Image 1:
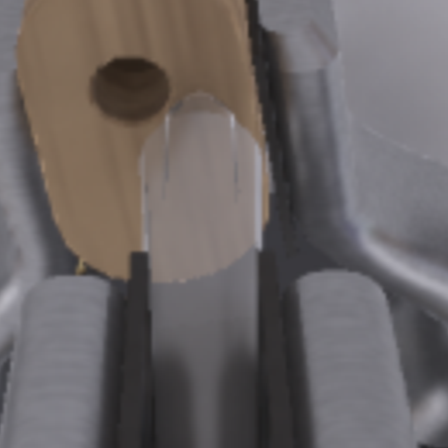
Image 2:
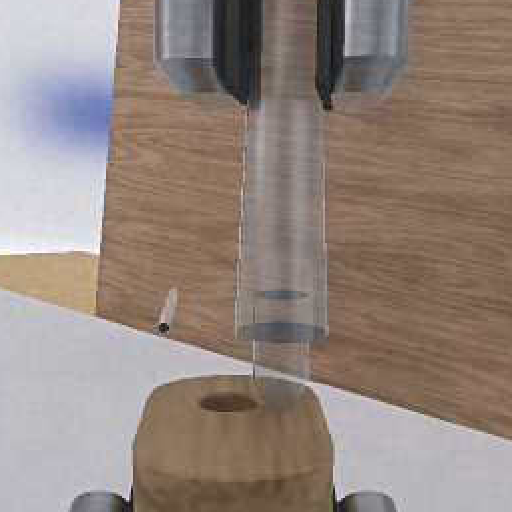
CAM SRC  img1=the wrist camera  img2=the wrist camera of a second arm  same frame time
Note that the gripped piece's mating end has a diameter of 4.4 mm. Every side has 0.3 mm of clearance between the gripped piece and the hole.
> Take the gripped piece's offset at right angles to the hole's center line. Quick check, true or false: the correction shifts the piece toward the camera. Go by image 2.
False
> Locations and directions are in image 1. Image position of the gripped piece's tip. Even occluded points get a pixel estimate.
(199, 105)
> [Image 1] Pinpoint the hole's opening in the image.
(130, 91)
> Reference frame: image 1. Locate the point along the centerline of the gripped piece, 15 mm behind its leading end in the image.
(202, 254)
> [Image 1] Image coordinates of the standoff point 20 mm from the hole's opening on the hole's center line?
(118, 299)
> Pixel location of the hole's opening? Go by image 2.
(228, 402)
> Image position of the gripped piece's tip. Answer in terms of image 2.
(279, 407)
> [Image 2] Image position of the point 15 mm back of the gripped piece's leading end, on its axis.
(282, 221)
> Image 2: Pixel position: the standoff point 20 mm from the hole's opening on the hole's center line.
(228, 155)
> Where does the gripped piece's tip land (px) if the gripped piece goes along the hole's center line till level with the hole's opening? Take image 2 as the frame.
(279, 408)
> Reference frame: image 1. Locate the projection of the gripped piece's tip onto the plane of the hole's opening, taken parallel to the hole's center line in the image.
(199, 104)
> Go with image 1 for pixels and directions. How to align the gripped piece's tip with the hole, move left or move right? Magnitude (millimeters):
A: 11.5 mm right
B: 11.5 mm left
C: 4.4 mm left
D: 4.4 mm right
C
